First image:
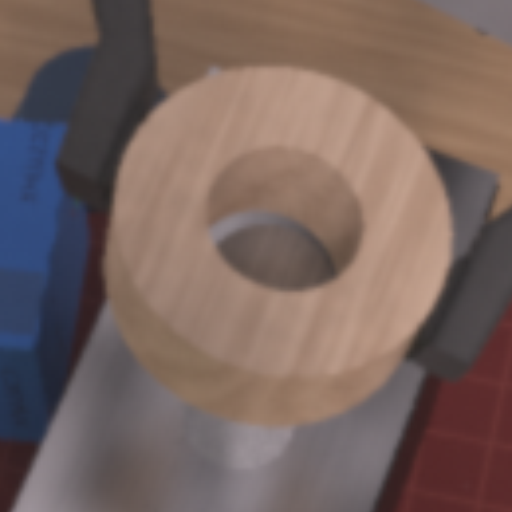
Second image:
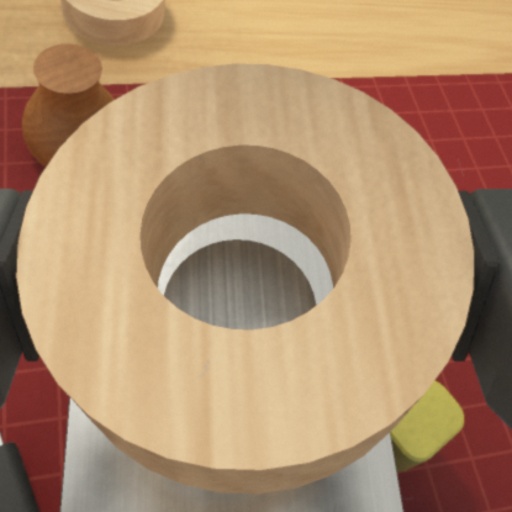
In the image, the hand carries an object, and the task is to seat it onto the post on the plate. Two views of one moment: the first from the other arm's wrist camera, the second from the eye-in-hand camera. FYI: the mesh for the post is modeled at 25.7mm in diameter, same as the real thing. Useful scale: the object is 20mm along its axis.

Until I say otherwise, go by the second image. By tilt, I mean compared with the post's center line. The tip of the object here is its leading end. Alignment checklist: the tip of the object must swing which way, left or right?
left

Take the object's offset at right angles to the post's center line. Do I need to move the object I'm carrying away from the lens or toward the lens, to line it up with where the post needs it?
I need to move it toward the lens.

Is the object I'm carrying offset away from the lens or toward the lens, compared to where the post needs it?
It's offset away from the lens.
